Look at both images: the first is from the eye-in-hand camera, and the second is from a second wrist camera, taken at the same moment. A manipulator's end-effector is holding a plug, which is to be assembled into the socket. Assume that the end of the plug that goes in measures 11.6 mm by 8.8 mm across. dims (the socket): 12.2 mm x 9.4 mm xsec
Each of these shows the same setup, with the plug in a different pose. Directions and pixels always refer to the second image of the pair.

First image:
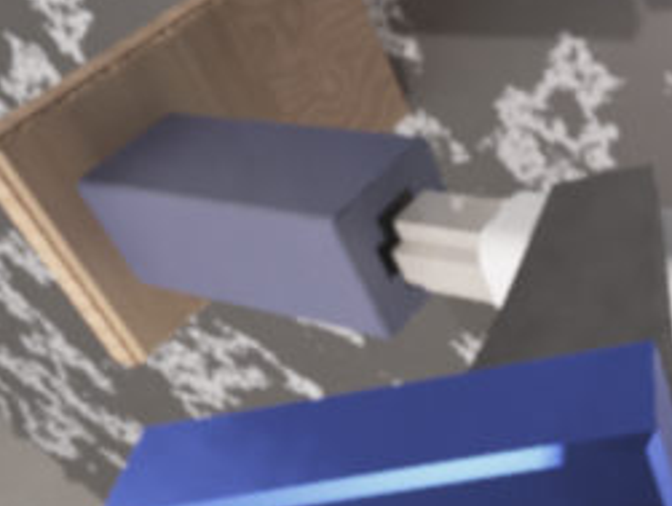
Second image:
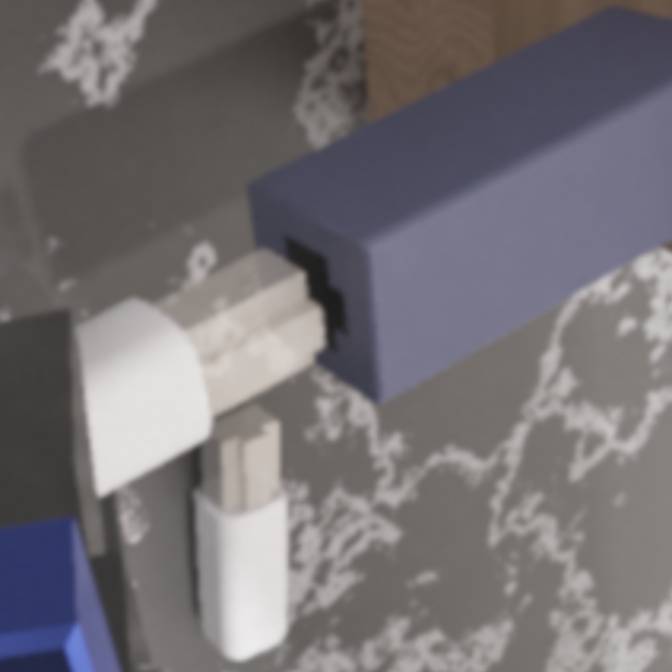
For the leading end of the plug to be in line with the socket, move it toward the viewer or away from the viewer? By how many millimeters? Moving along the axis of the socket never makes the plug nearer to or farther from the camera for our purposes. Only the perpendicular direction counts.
0 mm
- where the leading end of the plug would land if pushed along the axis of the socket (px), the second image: (310, 293)
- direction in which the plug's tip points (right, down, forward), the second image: [0.86, -0.44, 0.25]

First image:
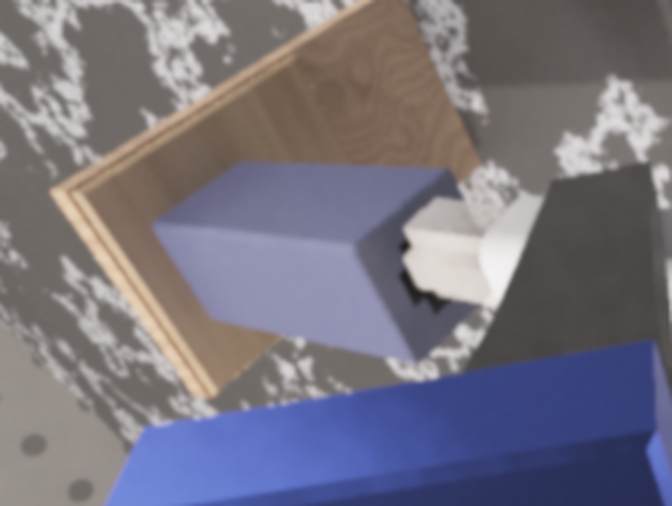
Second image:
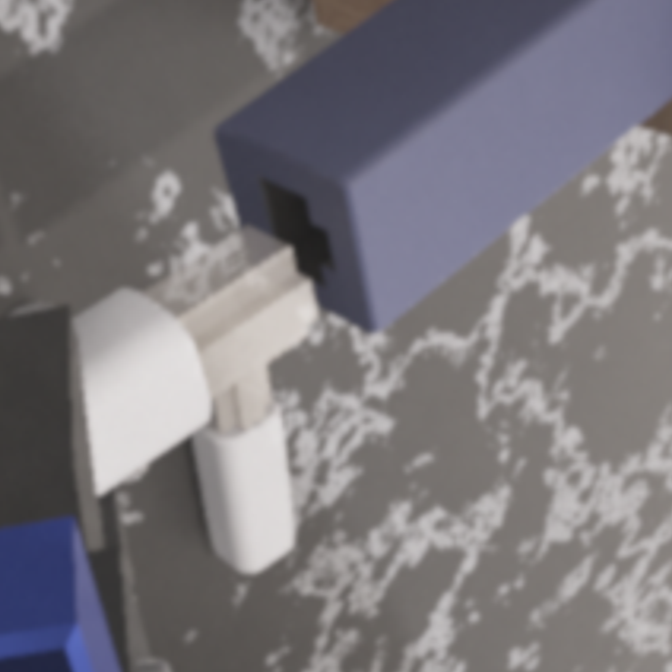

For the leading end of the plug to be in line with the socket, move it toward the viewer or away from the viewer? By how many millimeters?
2 mm toward
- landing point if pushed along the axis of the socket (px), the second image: (302, 262)
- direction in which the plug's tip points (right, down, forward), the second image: [0.82, -0.52, 0.25]

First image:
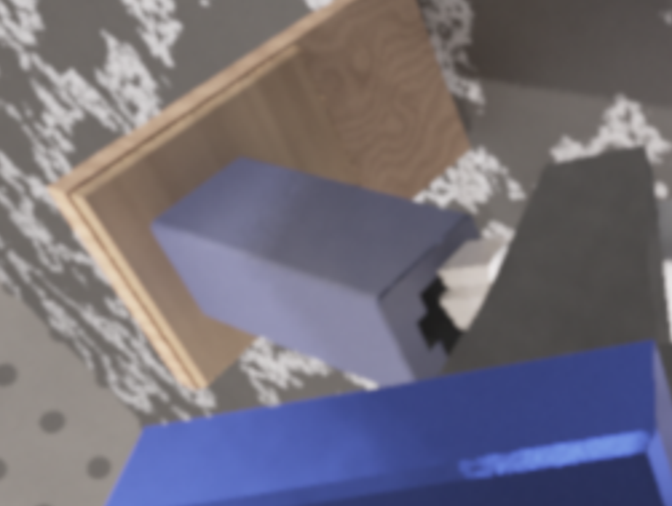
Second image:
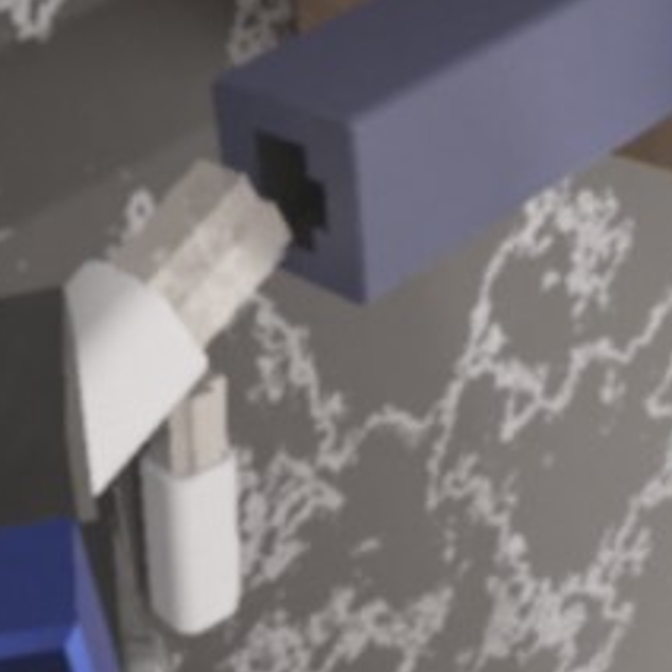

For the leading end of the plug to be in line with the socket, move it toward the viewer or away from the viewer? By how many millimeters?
4 mm toward
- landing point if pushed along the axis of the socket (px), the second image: (261, 195)
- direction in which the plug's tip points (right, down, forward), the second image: [0.66, -0.74, 0.13]

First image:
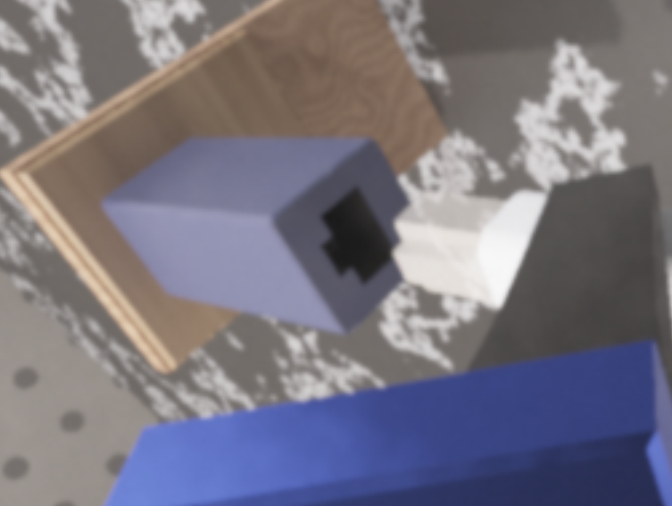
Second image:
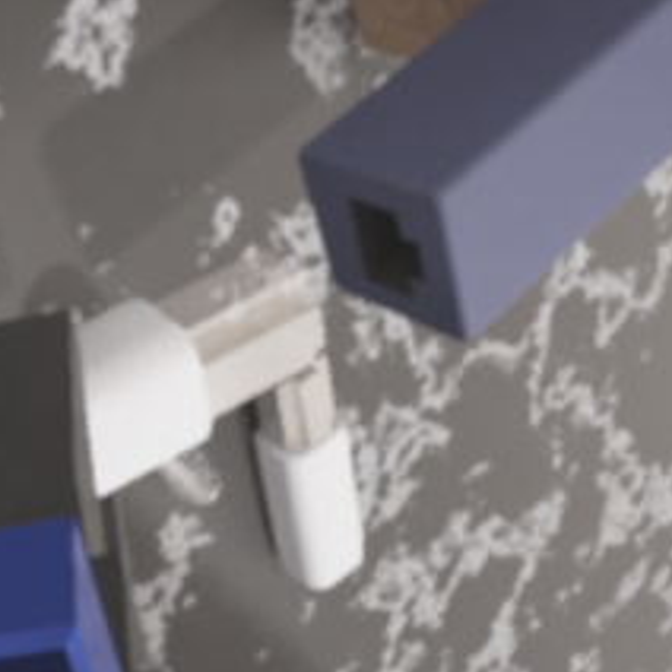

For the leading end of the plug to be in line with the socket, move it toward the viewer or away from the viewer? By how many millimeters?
0 mm
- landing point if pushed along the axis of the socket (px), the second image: (368, 238)
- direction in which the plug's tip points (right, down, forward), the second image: [0.86, -0.44, 0.25]
